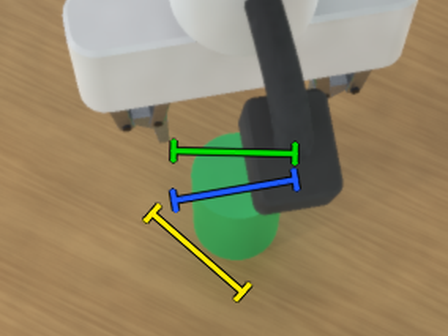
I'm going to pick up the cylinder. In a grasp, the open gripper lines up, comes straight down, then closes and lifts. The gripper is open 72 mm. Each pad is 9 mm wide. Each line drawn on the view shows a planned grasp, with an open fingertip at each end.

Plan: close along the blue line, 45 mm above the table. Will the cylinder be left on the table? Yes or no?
No
